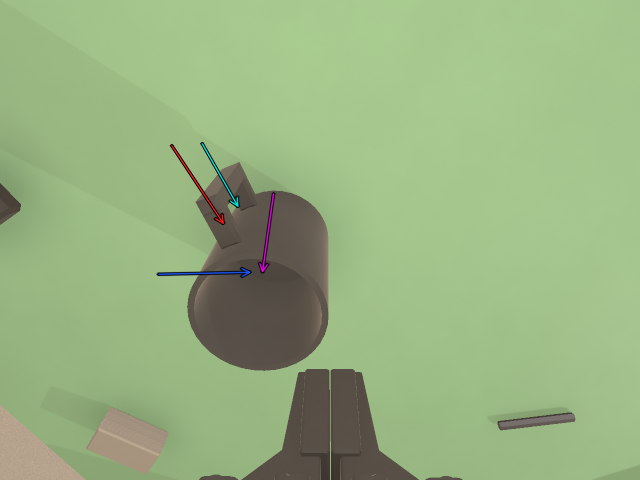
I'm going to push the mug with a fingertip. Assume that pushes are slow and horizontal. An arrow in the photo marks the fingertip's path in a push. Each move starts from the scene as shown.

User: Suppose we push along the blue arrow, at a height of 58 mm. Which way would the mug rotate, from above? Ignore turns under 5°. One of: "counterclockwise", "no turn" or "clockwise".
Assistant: no turn

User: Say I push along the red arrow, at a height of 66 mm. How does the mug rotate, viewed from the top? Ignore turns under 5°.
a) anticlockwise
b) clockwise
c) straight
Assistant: c
